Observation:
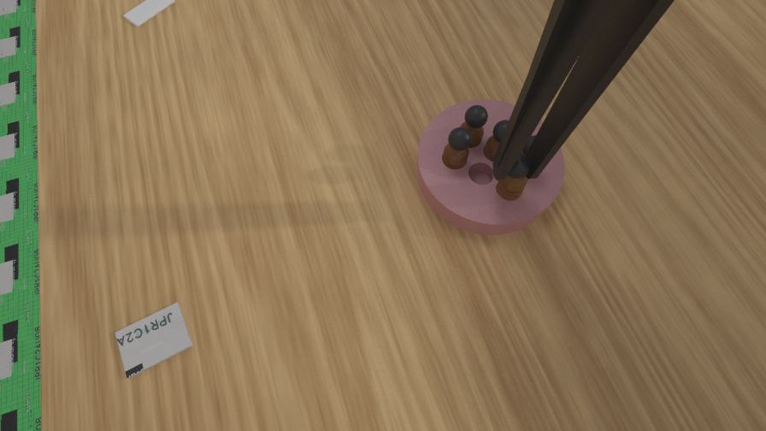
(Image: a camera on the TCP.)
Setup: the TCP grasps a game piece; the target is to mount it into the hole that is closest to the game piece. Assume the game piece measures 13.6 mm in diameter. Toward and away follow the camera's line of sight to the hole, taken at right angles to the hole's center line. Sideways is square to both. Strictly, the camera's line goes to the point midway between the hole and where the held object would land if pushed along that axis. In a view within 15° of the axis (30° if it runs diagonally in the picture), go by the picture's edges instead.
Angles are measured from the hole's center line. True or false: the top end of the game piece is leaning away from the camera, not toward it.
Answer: False

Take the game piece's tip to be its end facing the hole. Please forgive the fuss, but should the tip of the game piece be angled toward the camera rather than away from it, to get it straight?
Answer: Yes

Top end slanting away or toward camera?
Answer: toward

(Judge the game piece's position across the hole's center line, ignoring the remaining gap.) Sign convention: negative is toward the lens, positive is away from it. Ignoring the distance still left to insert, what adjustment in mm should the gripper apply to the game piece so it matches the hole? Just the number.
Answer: 1.9

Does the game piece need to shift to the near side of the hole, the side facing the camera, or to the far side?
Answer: far

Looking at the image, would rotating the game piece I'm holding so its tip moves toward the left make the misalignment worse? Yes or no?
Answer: No

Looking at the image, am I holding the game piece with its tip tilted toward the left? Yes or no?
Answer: No

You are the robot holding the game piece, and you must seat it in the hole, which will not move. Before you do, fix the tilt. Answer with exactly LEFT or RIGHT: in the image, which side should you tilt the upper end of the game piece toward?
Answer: RIGHT
